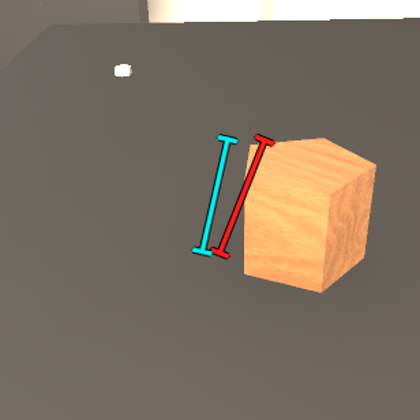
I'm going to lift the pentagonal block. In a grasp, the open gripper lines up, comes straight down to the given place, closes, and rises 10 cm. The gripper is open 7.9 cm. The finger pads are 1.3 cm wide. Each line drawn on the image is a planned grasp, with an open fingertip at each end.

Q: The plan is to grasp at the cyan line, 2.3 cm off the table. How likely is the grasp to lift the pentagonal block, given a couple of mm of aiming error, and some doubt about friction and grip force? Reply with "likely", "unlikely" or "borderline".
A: unlikely
